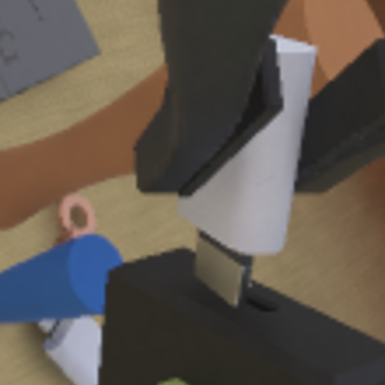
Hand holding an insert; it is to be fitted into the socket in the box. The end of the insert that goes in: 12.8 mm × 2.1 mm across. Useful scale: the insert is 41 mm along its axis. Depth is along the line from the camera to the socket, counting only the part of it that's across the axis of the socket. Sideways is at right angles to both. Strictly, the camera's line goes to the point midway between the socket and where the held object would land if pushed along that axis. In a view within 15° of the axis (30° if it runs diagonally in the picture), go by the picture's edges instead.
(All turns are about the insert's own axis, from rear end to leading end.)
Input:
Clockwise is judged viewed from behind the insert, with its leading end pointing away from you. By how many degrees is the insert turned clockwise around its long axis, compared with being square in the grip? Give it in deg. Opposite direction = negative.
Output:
-15
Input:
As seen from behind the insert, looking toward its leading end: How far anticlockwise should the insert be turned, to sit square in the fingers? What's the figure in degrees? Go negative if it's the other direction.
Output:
-15
